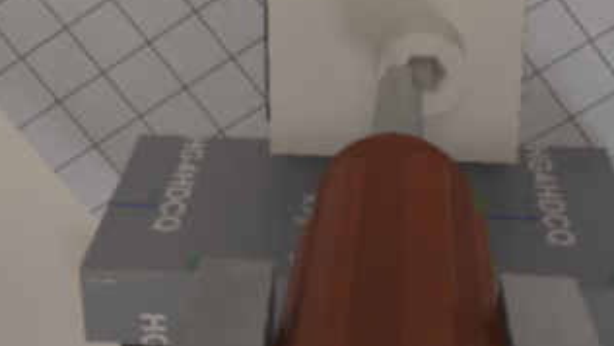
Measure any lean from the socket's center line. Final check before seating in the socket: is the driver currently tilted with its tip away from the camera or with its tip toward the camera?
It is tilted with its tip 9° away from the camera.
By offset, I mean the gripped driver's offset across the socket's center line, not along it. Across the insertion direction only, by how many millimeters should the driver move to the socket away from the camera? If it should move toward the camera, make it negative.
+1.4 mm
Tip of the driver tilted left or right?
Right
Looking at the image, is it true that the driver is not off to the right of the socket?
Yes
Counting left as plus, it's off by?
5.0 mm
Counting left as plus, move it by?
-5.0 mm
